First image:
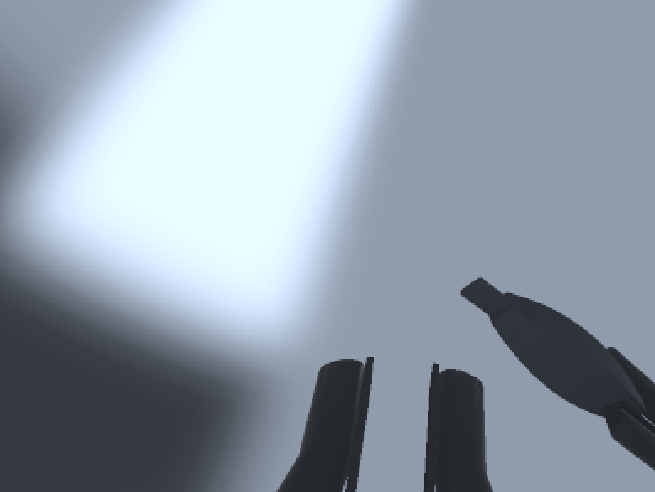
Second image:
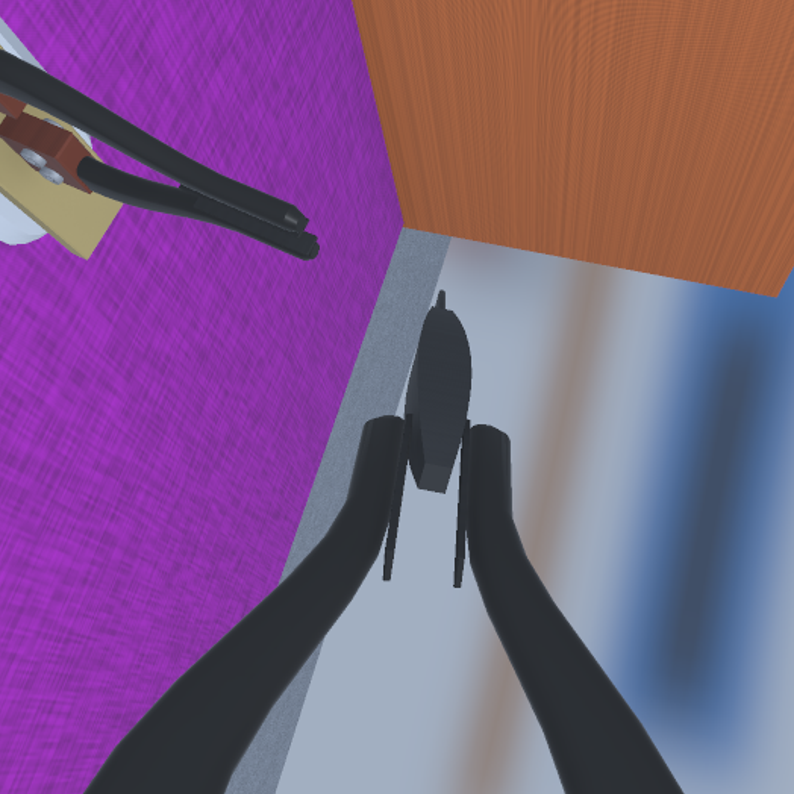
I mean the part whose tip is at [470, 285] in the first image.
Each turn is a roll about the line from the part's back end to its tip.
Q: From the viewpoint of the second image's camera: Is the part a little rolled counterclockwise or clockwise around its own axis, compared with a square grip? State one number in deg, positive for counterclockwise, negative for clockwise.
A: -9
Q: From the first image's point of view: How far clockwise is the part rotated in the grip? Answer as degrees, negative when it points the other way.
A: -9
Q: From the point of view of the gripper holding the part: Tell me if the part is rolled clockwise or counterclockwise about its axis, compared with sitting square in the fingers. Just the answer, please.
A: clockwise
